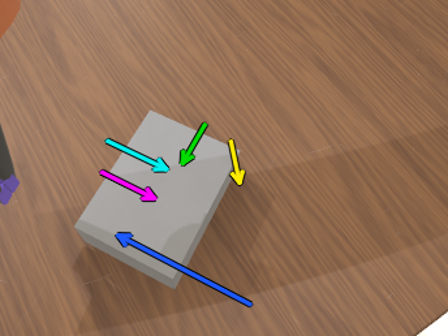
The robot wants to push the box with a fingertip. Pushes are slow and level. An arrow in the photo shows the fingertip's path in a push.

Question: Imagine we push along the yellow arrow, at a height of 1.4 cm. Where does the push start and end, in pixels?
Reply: From (230, 141) to (239, 182)

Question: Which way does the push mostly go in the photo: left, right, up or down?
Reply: down

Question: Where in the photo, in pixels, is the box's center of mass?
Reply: (162, 196)

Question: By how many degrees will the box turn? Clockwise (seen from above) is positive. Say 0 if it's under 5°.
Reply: 24
